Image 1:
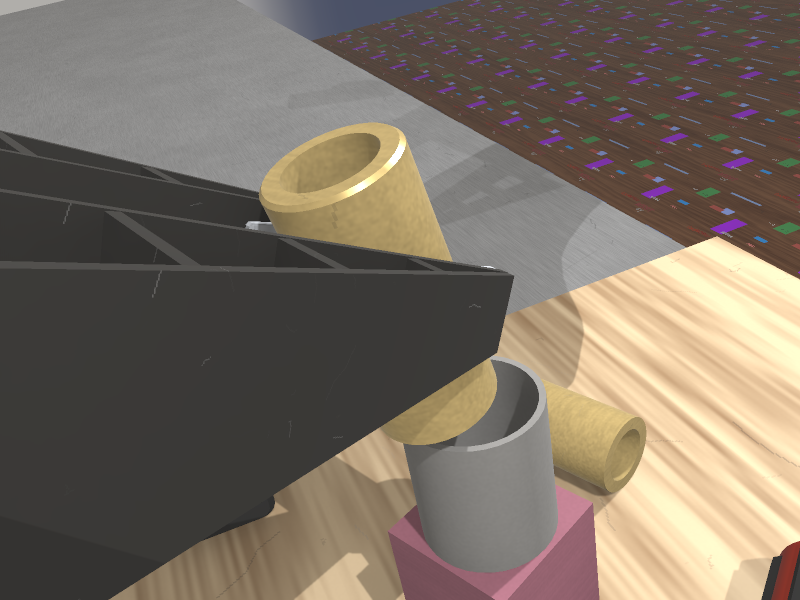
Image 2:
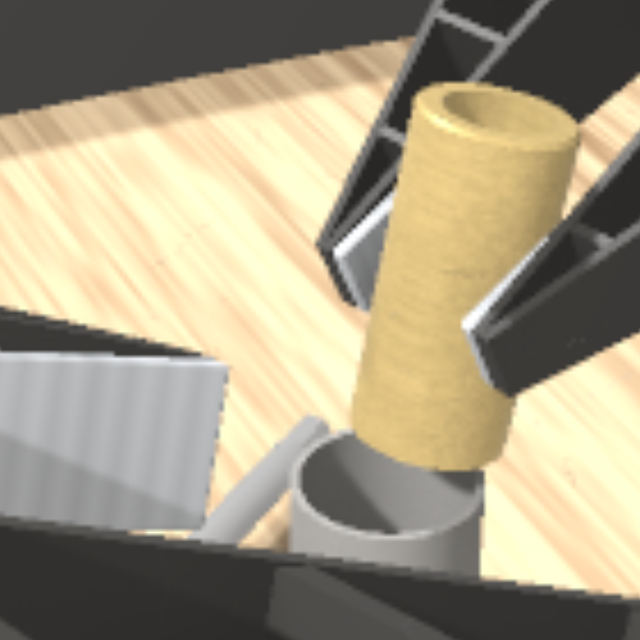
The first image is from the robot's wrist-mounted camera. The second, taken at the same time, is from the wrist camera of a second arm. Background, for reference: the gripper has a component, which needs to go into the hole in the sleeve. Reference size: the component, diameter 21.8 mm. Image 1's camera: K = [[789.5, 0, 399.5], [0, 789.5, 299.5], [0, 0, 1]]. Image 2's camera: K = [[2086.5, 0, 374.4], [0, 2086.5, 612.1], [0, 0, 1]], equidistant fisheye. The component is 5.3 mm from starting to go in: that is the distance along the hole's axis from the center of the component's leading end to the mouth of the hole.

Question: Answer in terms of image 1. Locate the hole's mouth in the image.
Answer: (470, 399)

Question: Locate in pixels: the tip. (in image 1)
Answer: (435, 395)

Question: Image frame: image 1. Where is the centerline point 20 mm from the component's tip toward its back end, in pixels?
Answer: (395, 307)

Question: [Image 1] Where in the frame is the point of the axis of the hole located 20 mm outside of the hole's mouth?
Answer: (454, 305)

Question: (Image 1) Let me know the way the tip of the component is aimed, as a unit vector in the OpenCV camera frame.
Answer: [0.34, 0.75, 0.57]

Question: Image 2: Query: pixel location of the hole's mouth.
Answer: (387, 479)

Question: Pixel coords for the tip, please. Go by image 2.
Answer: (427, 429)

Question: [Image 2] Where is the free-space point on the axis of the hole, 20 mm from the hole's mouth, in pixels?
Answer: (392, 356)

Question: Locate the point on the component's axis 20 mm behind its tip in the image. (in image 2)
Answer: (457, 298)

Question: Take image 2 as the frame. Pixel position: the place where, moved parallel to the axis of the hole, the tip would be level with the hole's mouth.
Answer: (425, 461)

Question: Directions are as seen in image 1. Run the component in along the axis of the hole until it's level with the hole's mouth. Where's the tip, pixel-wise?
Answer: (439, 419)

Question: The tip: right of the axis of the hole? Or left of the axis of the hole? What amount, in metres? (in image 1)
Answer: 0.0059 m left

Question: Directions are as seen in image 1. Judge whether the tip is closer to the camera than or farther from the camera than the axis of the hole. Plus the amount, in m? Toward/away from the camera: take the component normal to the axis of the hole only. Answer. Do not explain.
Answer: 0.0038 m closer

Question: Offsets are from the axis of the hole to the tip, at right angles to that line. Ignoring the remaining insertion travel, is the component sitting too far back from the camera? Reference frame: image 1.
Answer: No.

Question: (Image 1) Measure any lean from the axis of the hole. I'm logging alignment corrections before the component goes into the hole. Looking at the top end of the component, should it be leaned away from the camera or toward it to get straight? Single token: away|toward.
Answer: away

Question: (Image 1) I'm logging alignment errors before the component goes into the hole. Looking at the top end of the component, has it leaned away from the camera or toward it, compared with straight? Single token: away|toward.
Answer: toward

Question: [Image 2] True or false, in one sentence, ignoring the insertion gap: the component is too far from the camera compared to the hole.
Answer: True, it is too far from the camera.

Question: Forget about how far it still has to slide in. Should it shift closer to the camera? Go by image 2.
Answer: Yes
